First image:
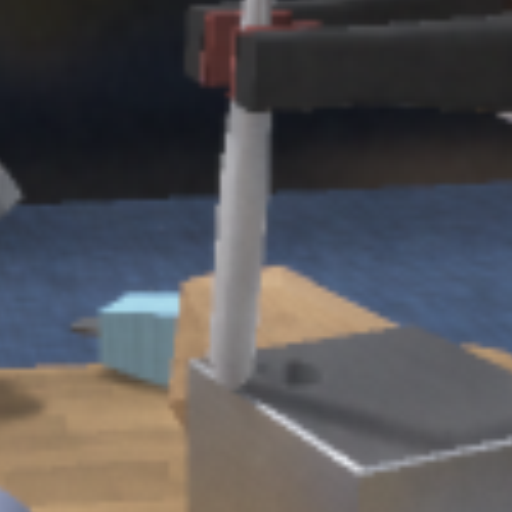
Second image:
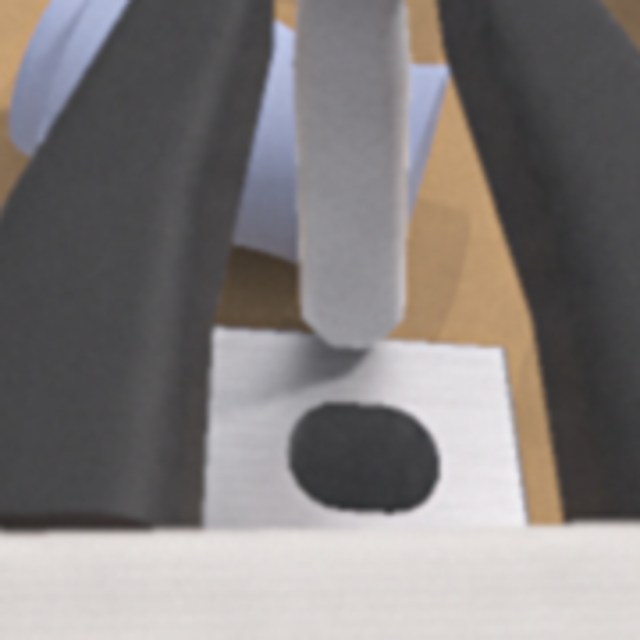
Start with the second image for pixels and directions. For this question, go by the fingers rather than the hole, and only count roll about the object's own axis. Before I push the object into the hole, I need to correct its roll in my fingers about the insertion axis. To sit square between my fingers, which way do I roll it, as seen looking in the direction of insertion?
Counterclockwise

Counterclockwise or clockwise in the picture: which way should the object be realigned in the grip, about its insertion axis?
counterclockwise

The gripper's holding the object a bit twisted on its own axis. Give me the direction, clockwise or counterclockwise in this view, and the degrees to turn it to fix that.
Counterclockwise, 3°

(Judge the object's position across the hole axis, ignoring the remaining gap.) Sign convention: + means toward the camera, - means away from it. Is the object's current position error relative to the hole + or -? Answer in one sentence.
The error is -.

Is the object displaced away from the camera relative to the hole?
Yes

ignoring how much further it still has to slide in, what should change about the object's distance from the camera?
make it closer

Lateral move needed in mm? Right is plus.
4.0 mm

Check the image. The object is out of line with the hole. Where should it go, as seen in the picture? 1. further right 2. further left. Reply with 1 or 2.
1

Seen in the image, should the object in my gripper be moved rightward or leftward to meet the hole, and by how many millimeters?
Rightward, 4.0 mm

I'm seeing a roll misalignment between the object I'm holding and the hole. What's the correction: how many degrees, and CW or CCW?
3° CCW

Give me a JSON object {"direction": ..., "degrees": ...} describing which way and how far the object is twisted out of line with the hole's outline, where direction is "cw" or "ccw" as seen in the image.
{"direction": "cw", "degrees": 3}

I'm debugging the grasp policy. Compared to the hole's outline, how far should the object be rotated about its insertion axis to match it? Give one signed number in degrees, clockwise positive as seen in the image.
-3°

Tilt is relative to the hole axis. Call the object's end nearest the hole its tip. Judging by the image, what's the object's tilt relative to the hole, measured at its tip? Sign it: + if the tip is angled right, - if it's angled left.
8°
